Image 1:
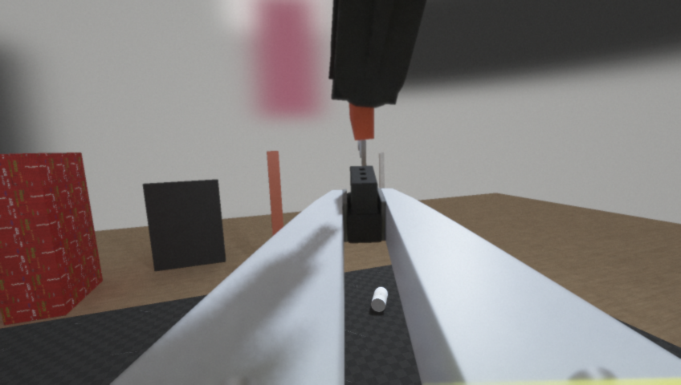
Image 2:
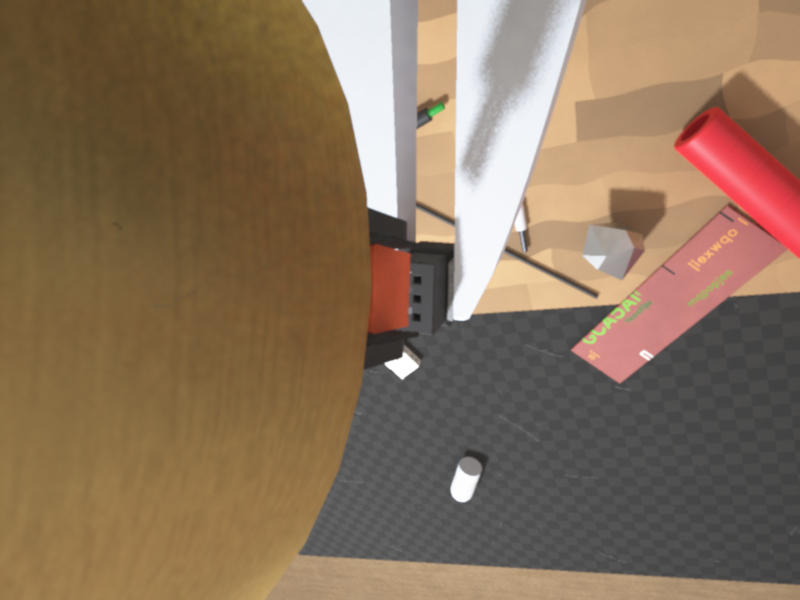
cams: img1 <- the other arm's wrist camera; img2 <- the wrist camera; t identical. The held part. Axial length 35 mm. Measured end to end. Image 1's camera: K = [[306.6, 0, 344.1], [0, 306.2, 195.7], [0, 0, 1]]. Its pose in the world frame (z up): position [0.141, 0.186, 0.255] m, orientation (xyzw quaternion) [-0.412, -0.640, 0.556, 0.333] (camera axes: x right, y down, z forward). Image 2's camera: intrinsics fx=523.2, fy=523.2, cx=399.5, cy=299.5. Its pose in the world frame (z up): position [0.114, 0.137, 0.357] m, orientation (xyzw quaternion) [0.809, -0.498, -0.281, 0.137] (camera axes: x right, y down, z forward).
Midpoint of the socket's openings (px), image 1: (362, 173)
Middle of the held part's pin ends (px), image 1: (362, 156)
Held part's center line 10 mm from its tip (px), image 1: (361, 130)
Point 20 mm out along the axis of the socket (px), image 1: (362, 119)
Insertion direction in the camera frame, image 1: [0.03, 0.91, 0.41]
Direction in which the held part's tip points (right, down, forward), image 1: [0.06, 0.78, 0.63]
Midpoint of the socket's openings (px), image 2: (416, 298)
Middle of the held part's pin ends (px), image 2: (409, 289)
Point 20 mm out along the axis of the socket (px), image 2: (391, 321)
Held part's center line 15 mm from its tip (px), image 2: (391, 289)
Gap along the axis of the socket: 8 mm
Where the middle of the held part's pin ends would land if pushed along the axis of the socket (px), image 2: (418, 282)
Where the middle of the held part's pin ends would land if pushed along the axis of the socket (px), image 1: (362, 177)
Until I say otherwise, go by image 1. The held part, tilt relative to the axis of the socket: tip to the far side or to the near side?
Far side
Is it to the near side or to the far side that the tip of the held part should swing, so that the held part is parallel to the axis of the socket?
Near side
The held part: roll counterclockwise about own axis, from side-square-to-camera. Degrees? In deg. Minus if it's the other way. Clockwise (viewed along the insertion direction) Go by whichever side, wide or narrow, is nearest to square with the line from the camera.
6.4
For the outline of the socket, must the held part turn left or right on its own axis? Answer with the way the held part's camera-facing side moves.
Left
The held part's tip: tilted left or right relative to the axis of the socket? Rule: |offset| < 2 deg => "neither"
neither
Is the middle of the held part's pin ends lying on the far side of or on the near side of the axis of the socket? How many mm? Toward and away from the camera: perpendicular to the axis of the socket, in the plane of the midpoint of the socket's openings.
4 mm to the near side
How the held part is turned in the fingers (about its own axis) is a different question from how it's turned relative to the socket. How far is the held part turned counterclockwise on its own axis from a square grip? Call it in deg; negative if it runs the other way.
0.0
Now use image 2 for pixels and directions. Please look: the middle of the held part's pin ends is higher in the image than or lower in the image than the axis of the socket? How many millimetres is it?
4 mm higher
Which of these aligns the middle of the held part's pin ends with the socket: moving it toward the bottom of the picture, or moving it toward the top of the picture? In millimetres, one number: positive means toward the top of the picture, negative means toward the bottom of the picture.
-4
